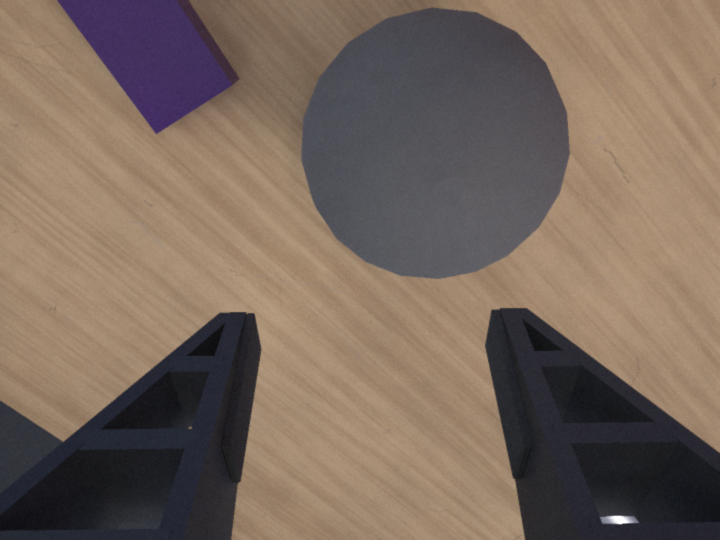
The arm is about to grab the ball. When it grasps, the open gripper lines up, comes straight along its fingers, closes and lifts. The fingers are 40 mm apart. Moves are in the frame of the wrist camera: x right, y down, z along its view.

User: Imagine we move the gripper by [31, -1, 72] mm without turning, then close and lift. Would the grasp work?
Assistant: No.

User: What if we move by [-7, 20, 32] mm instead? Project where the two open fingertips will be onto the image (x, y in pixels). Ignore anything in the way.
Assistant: [251, 406] and [426, 403]

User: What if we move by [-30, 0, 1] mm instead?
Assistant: [91, 330] and [317, 326]
